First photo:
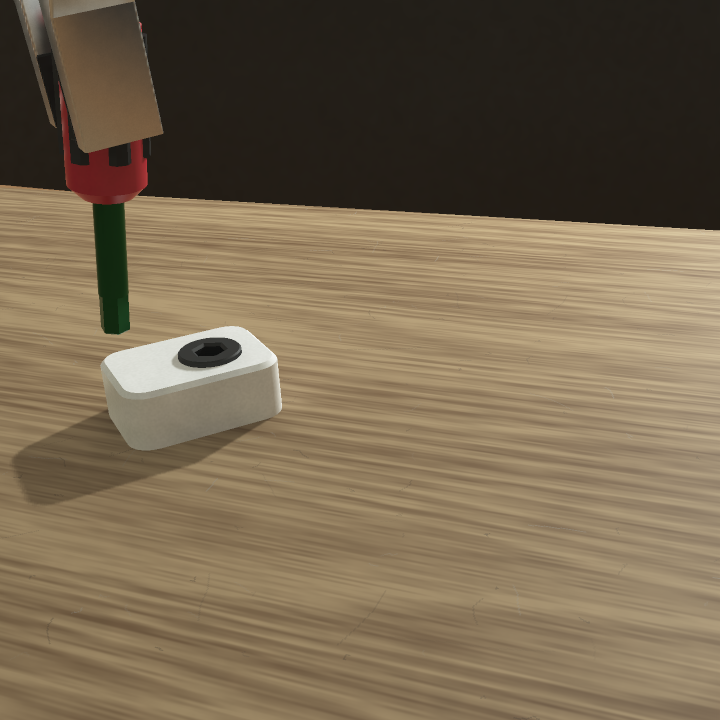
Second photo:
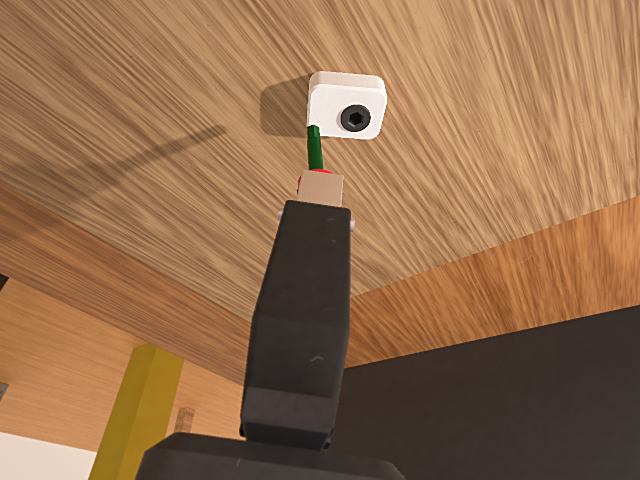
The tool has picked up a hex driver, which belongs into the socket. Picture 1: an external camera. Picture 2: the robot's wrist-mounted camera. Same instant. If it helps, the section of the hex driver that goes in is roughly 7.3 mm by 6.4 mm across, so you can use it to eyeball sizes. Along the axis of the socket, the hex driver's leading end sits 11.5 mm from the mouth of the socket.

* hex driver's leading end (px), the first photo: [115, 329]
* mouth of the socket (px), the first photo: [209, 349]
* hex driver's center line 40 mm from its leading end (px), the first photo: [106, 174]
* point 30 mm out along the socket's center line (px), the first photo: [195, 240]
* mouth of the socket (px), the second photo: [355, 119]
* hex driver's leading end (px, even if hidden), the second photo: [312, 129]
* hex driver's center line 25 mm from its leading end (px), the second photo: [315, 163]
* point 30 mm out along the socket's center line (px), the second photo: [359, 153]
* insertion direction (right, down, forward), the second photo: [0.01, -0.75, 0.66]
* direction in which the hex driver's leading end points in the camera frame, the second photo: [-0.06, -0.82, 0.57]
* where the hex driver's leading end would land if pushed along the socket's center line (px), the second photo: [313, 117]
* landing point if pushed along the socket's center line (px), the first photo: [122, 371]
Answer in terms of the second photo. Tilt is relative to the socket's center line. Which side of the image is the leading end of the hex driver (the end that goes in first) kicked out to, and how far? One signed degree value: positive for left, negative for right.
3°
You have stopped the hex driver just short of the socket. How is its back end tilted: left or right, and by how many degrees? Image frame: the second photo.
Right, 3°
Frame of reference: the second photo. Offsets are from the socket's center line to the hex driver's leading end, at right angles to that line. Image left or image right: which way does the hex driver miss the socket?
Image left
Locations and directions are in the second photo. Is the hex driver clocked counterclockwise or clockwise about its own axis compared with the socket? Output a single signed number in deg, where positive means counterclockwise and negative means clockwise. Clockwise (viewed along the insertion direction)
-1
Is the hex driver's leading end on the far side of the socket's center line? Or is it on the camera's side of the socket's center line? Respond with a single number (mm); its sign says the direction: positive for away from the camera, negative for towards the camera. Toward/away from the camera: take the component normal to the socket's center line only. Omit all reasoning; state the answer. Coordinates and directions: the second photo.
-3.1
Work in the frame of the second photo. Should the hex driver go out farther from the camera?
Yes
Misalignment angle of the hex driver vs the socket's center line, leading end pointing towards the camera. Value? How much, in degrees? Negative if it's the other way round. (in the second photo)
7
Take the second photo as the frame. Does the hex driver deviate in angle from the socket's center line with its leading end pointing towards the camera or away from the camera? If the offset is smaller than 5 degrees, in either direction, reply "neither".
towards
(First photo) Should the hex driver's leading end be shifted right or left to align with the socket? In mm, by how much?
right, 22.6 mm
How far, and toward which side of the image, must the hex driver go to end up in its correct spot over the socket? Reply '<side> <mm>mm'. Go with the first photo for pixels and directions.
right 22.6mm
